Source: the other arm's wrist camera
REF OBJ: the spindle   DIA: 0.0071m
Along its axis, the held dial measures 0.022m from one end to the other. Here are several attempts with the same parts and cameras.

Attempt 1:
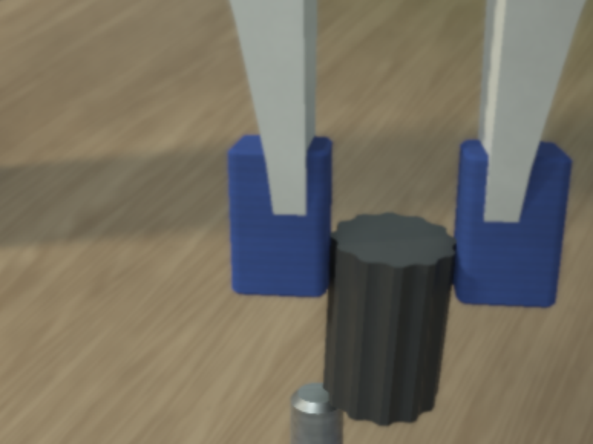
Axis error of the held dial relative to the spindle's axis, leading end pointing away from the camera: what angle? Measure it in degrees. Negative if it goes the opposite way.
7
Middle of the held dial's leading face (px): (380, 388)
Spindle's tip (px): (317, 392)
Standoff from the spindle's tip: 1.0 mm

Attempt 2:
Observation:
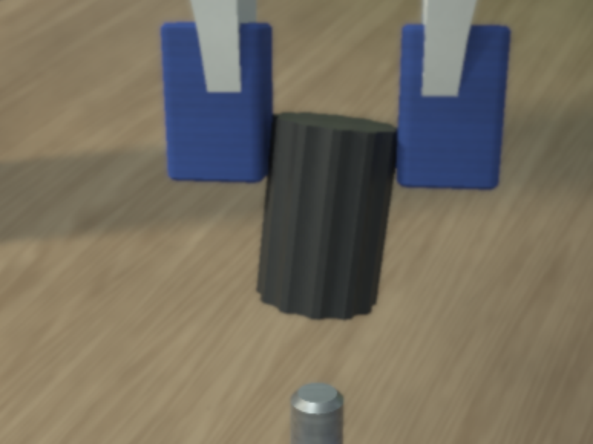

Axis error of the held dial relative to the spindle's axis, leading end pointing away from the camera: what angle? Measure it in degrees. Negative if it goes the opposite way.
-3
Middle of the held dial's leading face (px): (316, 296)
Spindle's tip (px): (317, 392)
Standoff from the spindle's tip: 14.1 mm

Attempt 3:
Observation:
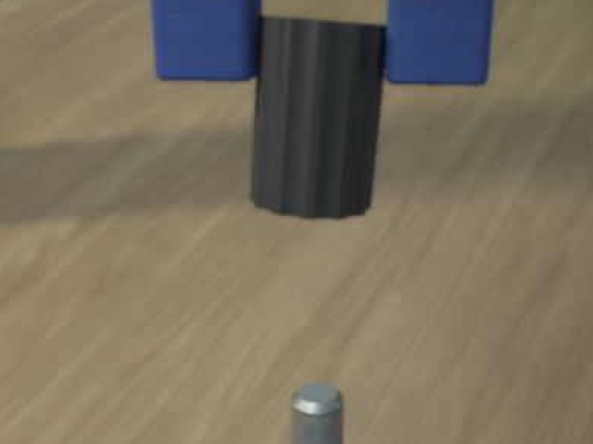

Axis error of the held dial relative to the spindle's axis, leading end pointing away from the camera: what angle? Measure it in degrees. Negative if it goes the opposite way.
-1
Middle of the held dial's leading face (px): (310, 203)
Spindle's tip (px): (317, 392)
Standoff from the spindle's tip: 25.1 mm

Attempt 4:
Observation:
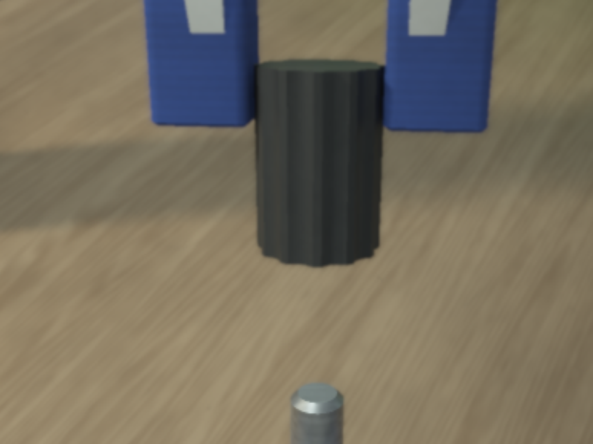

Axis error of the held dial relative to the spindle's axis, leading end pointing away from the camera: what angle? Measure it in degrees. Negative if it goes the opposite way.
0
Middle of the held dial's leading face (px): (318, 245)
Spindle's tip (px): (317, 392)
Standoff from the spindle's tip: 20.4 mm
